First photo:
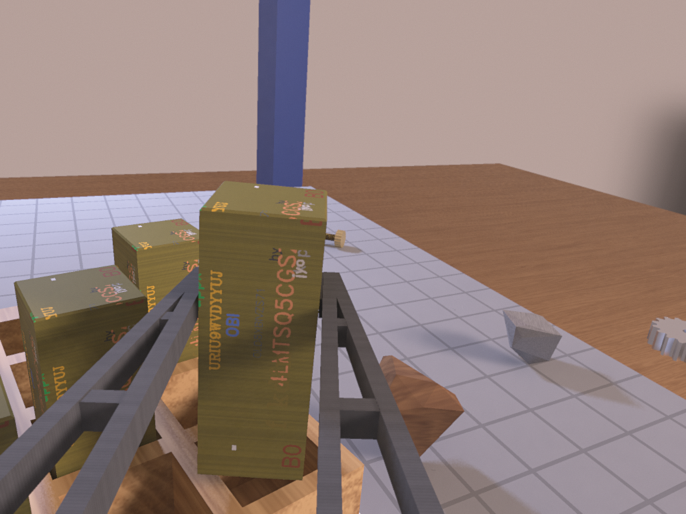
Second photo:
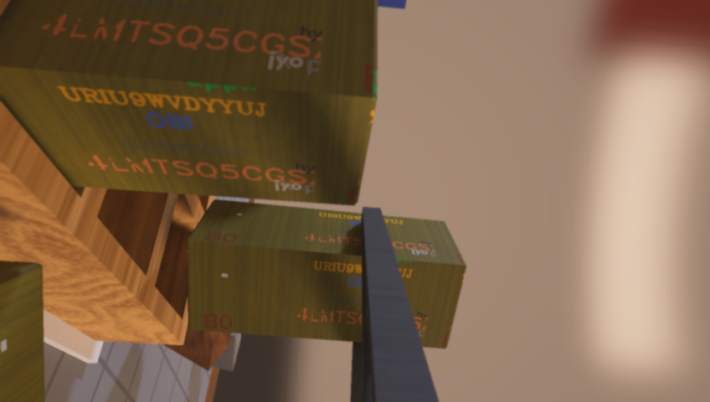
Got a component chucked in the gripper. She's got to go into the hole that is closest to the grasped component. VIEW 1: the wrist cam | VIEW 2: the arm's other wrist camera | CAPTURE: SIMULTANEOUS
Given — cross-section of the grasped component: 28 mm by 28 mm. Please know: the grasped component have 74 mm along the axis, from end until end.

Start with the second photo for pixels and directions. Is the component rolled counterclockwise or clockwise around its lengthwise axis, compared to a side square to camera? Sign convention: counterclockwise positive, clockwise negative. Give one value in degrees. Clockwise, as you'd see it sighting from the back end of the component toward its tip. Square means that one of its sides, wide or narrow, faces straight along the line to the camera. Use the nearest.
31

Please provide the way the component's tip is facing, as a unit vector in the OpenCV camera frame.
[-0.99, -0.10, -0.08]

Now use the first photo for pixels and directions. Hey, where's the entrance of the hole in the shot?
(262,451)

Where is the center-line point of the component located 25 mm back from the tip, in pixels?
(260,370)

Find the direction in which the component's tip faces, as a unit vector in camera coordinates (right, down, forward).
[-0.10, 0.93, 0.35]

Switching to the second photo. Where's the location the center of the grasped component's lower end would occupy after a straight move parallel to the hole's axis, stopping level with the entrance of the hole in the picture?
(176,259)

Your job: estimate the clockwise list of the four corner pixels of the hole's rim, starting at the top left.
(180,185), (201,232), (182,319), (154,286)

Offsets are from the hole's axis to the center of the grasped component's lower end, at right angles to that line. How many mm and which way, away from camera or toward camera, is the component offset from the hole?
4.7 mm toward the camera.

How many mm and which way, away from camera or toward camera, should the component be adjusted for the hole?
4.7 mm away from the camera.

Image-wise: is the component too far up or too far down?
Too far down

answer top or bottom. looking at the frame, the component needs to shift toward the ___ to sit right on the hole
top

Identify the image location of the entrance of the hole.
(181,255)

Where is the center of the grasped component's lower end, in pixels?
(200,260)

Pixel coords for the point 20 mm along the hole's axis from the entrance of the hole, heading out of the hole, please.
(248,259)

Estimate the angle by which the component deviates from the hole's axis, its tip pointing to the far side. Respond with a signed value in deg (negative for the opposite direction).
-1

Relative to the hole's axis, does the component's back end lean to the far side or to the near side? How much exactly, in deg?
1° to the far side

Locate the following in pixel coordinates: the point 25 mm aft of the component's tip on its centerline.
(286,267)

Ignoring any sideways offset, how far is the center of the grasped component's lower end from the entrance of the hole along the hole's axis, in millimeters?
7.1 mm

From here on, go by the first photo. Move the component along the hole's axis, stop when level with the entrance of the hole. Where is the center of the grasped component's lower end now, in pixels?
(256,462)

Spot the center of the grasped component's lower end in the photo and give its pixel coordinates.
(256,443)

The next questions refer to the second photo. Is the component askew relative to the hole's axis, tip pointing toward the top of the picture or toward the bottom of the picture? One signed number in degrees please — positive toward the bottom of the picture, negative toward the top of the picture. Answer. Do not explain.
-1

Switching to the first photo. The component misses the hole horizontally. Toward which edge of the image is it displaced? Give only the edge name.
left

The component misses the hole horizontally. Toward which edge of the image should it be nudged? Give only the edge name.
right
